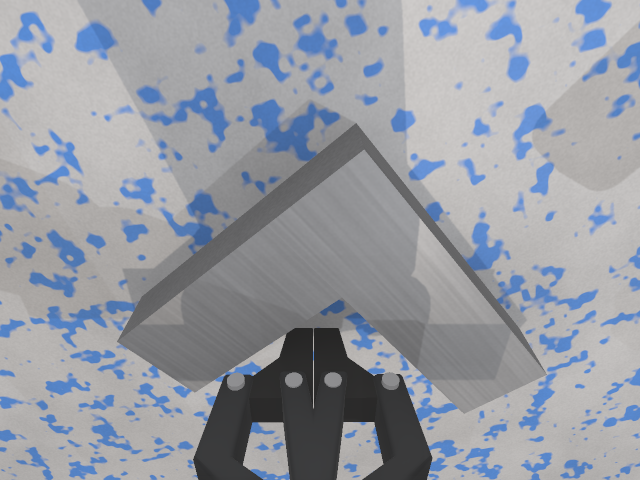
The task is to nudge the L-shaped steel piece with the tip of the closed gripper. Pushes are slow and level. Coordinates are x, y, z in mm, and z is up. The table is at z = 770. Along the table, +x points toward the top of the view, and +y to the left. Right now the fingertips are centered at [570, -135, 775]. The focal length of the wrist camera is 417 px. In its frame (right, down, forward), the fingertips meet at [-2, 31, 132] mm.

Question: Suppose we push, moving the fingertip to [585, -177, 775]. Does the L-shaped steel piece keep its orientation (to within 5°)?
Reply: No.

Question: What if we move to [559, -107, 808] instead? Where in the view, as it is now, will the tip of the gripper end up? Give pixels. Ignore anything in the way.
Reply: [206, 460]

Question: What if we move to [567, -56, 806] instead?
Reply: [1, 436]

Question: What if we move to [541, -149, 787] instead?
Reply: [356, 428]
